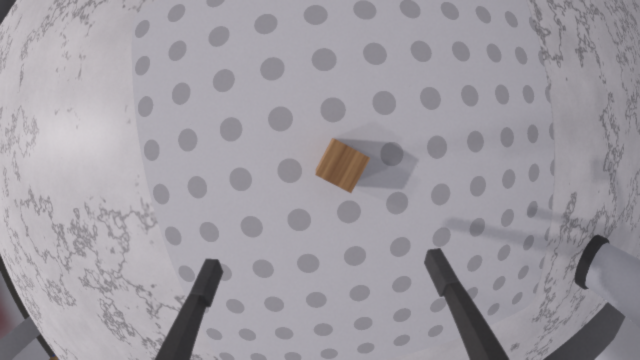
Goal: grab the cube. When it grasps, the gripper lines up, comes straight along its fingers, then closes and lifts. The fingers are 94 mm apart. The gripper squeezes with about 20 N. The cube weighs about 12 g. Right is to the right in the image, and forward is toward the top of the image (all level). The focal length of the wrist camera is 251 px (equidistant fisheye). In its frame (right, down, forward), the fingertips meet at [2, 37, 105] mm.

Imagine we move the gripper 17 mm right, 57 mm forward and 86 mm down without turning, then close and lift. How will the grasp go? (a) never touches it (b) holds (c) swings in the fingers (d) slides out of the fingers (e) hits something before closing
d

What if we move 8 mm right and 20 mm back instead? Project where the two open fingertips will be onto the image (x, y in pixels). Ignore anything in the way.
[242, 301] and [432, 289]

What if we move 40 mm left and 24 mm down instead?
[175, 240] and [336, 239]

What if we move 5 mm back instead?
[223, 275] and [423, 266]
